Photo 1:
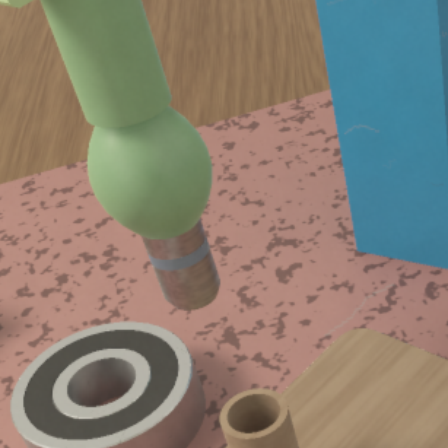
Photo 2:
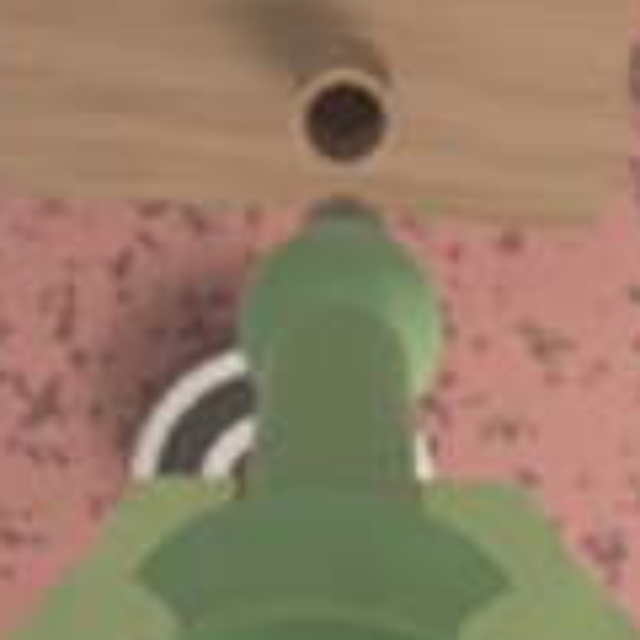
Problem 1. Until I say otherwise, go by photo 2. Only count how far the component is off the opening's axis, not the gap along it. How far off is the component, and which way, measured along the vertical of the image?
5.1 mm toward the bottom
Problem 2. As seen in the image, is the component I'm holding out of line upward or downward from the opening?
downward
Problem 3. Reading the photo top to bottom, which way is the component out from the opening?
Toward the bottom
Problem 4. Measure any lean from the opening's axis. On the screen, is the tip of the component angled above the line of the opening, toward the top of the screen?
Yes
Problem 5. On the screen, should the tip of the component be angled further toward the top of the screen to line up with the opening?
No
